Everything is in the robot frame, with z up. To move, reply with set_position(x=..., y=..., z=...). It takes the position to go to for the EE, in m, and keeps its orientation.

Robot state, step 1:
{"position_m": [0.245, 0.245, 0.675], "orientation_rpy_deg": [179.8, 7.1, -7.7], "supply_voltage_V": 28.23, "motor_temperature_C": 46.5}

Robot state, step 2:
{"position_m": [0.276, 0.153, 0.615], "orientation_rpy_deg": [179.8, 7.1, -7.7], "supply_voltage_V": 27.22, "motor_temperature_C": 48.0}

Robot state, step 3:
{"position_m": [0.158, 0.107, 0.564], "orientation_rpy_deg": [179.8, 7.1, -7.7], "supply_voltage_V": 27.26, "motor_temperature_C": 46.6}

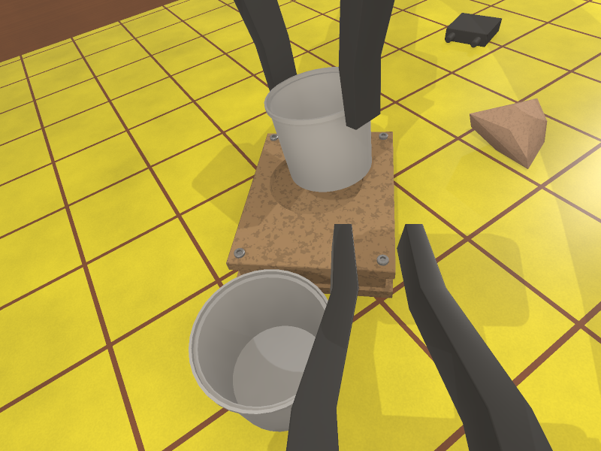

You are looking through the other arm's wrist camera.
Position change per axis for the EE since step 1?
[-0.087, -0.138, -0.111]
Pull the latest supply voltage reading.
27.26 V
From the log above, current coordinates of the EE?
[0.158, 0.107, 0.564]
